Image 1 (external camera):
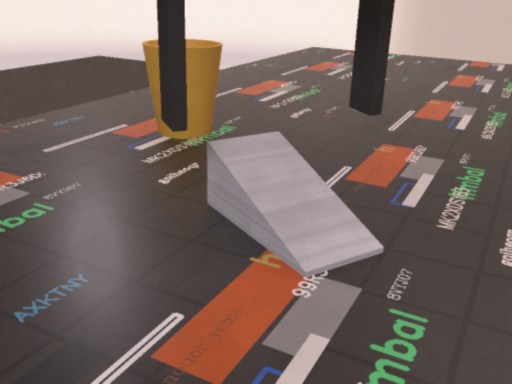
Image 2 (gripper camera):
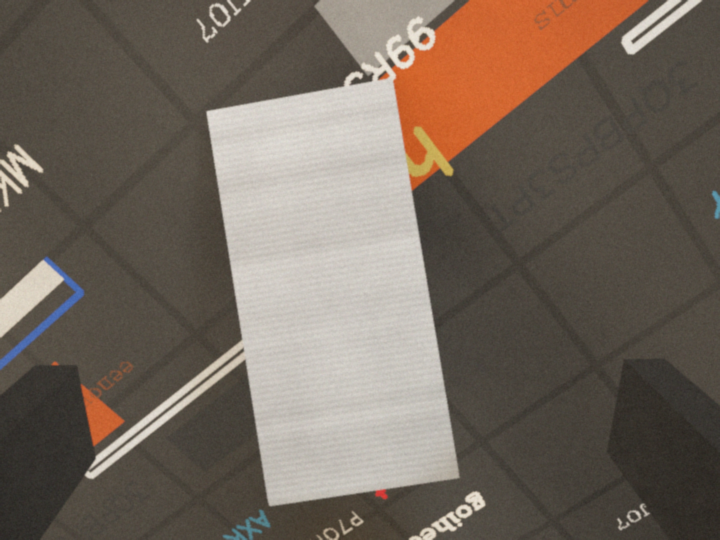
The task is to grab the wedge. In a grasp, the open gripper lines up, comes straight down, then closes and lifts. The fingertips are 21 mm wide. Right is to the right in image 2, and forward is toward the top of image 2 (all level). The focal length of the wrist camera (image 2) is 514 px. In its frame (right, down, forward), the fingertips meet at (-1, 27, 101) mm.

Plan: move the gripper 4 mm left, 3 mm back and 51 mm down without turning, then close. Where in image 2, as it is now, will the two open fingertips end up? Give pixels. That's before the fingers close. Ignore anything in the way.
(161, 317) and (513, 314)

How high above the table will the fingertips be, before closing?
9 mm

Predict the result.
It's held firmly, and lifts cleanly.

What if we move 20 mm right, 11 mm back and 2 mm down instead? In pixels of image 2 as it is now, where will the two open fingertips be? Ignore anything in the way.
(201, 450) and (693, 444)

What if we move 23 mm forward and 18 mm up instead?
(2, 349) and (696, 342)

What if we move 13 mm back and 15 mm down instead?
(129, 420) and (573, 415)
